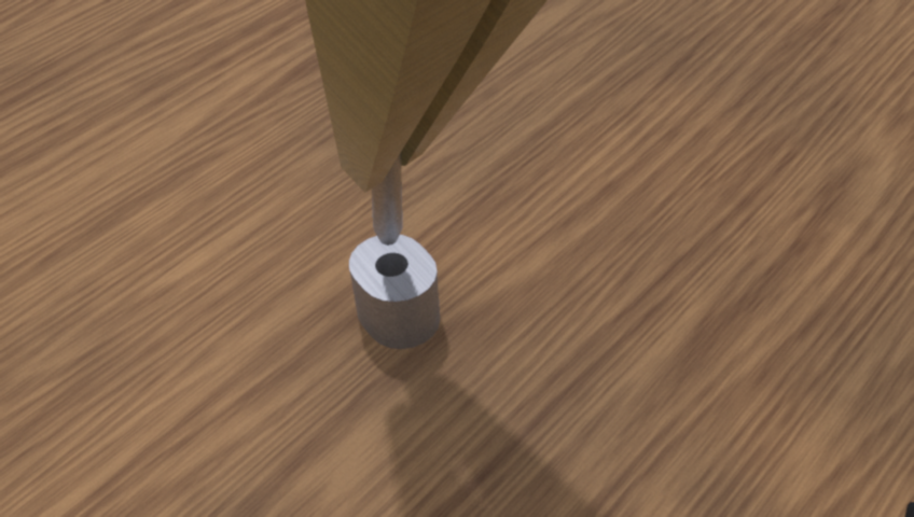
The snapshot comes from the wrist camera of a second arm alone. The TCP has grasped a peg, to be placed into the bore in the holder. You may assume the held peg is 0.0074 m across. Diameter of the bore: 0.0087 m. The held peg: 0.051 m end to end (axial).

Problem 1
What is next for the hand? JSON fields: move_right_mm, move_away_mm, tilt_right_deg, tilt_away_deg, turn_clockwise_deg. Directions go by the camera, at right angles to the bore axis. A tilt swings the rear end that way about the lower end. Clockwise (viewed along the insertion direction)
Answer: {"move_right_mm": 0.0, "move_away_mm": -1.6, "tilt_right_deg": -3, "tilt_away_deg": 5, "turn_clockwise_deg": 0}
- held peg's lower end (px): (388, 238)
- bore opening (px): (391, 264)
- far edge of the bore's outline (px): (390, 252)
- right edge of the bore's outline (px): (408, 262)
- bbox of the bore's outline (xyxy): [375, 252, 408, 276]
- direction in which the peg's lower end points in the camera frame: [-0.03, 0.63, 0.78]
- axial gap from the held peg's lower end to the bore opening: 8.2 mm
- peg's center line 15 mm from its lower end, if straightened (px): (383, 195)
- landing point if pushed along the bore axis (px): (391, 260)
